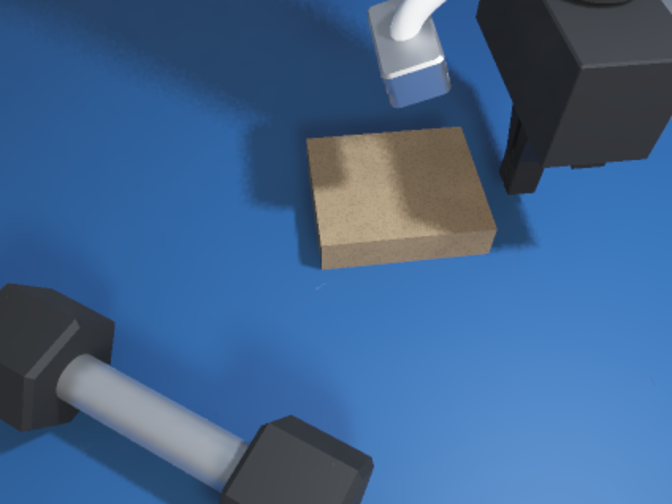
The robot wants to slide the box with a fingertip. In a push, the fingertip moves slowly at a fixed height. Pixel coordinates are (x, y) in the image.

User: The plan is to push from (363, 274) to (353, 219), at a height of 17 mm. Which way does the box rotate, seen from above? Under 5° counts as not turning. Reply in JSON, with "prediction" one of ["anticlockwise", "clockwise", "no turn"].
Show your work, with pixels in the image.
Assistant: In the image, it goes mostly up.
The center of mass is at (394, 194). Projected to the push's height, it's at (395, 189).
The push's line passes left of the center of mass.
Pushing up, left of the center of mass, turns it clockwise.
Answer: {"prediction": "clockwise"}
